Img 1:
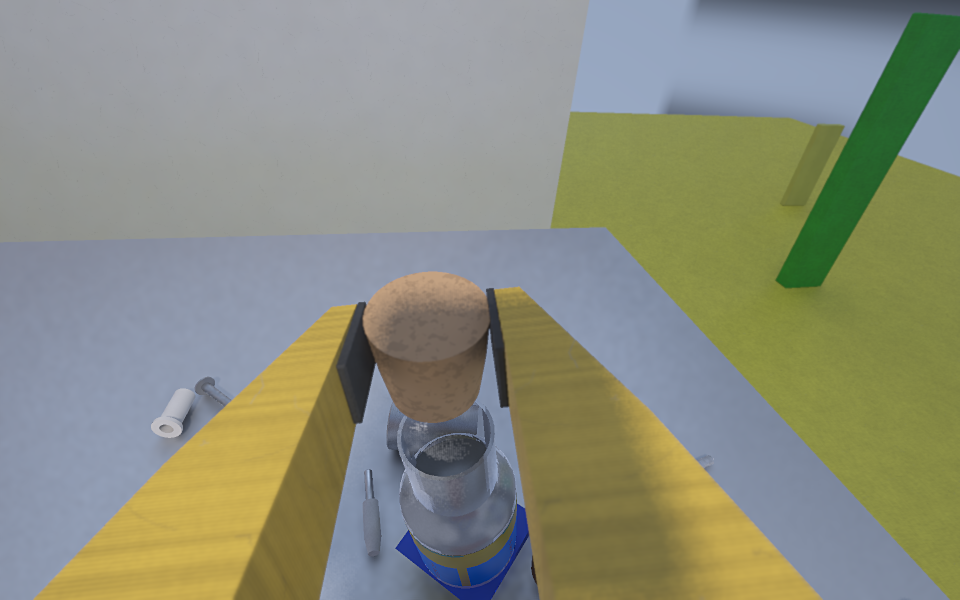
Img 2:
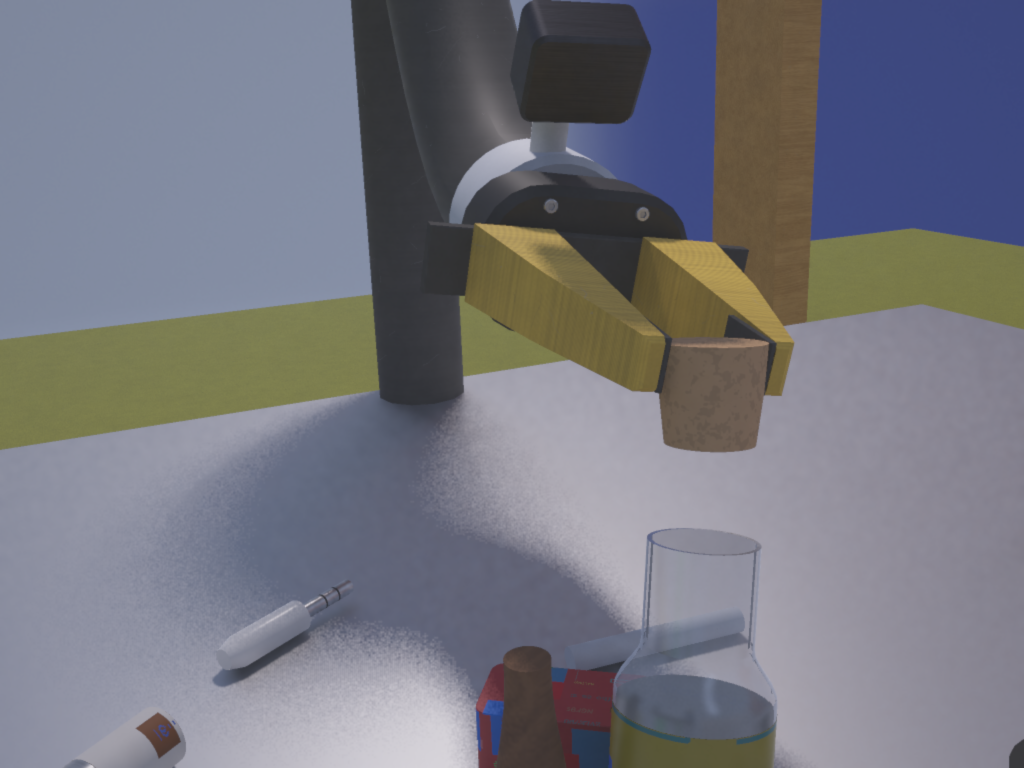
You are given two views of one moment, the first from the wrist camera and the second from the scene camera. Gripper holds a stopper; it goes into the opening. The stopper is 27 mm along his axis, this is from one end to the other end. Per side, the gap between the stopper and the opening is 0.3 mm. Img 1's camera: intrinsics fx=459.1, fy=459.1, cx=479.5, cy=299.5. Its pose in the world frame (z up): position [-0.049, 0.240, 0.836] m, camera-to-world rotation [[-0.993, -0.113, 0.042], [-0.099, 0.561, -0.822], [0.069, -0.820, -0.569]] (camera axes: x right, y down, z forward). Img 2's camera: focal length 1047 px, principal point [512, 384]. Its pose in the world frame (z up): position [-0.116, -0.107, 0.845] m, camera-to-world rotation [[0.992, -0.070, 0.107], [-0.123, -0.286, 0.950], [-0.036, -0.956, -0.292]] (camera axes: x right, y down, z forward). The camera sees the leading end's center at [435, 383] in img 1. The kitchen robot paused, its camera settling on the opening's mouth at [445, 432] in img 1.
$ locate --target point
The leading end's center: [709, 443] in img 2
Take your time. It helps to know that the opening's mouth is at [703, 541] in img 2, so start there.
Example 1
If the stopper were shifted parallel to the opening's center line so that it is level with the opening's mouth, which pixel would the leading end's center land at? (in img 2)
[703, 541]
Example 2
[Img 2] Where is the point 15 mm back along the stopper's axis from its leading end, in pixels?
[710, 388]
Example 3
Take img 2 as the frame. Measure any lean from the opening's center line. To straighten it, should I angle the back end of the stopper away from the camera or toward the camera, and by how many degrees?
Away from the camera, 3 degrees
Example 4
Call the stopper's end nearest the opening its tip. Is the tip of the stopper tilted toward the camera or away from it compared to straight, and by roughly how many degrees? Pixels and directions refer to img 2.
Away from the camera, 3°
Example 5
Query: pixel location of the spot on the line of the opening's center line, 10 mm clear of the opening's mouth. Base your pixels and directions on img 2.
[705, 505]
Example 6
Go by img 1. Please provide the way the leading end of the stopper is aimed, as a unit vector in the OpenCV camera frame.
[0.00, 0.73, 0.69]
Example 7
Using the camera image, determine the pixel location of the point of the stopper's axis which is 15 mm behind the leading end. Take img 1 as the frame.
[431, 347]
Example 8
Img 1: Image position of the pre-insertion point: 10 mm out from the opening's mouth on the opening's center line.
[442, 415]
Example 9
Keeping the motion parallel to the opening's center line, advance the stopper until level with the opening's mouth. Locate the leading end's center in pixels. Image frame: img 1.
[445, 432]
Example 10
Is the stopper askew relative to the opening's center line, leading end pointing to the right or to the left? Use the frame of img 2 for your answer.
right
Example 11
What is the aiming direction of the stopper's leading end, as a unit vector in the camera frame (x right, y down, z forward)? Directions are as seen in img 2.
[0.00, 0.99, 0.14]
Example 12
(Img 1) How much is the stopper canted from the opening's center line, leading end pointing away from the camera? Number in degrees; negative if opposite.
-1
